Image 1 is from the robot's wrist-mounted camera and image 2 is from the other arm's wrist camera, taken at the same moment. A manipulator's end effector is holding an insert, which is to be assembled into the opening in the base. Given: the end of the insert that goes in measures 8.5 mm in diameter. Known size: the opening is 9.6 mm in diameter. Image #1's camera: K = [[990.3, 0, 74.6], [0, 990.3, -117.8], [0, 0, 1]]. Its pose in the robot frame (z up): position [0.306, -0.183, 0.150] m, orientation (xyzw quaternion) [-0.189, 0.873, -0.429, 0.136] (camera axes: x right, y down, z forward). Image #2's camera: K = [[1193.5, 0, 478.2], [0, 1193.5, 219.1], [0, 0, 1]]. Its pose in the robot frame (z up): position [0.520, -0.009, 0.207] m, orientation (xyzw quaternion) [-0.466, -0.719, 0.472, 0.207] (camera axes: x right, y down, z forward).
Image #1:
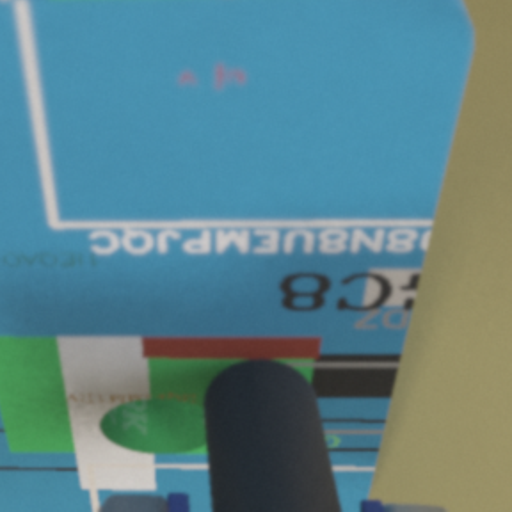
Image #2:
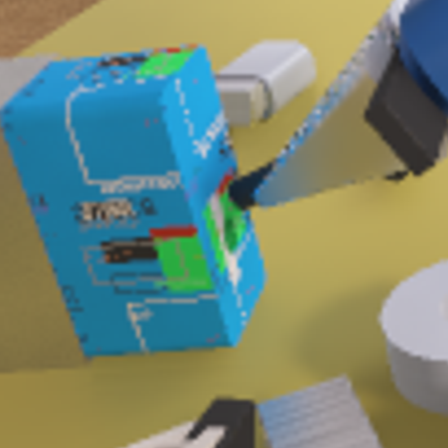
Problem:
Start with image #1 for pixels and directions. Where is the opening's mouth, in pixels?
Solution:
(158, 427)
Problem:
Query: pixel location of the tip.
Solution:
(260, 406)
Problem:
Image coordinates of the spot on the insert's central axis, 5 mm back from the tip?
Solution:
(268, 461)
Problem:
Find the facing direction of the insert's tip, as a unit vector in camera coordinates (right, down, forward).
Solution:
[0.06, -0.26, 0.96]
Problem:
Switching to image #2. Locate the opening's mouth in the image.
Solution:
(230, 235)
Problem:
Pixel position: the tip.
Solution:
(237, 196)
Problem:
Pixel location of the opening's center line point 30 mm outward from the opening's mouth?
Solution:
(341, 226)
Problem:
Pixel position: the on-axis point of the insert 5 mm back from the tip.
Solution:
(252, 189)
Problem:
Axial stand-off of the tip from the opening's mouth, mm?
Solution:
2 mm
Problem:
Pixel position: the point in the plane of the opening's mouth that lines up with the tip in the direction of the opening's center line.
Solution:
(231, 197)
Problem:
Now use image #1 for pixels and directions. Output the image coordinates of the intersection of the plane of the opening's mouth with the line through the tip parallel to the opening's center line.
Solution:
(257, 383)
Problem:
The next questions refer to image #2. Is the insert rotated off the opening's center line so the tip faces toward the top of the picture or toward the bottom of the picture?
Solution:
down
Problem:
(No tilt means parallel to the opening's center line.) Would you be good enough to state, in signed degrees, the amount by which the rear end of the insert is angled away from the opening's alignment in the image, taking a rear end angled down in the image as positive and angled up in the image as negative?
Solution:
-19°
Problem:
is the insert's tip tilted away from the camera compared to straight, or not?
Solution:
yes
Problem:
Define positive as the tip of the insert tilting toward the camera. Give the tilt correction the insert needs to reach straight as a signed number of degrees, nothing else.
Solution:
10
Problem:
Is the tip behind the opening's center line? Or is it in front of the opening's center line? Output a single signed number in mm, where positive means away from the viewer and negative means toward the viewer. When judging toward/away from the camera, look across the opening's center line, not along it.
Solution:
4
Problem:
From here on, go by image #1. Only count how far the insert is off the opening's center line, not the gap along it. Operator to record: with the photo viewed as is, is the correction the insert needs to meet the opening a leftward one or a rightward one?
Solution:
Leftward
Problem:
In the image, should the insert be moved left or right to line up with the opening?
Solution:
Left
